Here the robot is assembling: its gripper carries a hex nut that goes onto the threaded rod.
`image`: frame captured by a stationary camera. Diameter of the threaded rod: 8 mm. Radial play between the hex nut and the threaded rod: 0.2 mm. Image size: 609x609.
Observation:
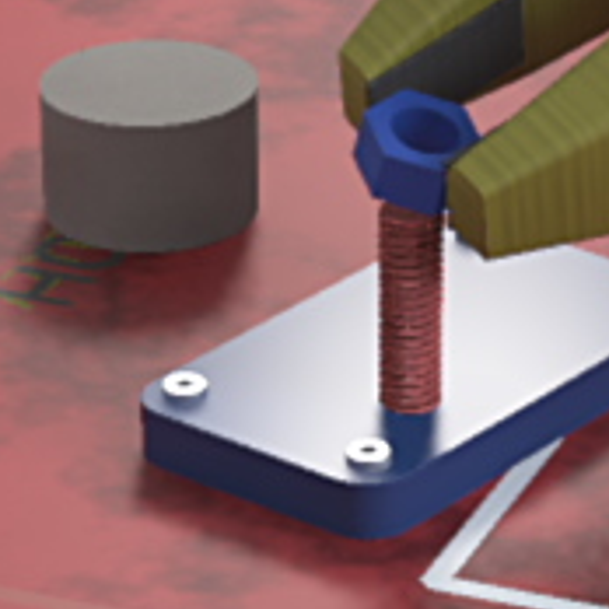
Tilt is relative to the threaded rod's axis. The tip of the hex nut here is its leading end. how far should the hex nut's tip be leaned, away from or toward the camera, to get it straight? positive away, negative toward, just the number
-15°
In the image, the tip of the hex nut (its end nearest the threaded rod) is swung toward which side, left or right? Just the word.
left
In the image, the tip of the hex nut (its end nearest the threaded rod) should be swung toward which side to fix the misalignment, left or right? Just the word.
right
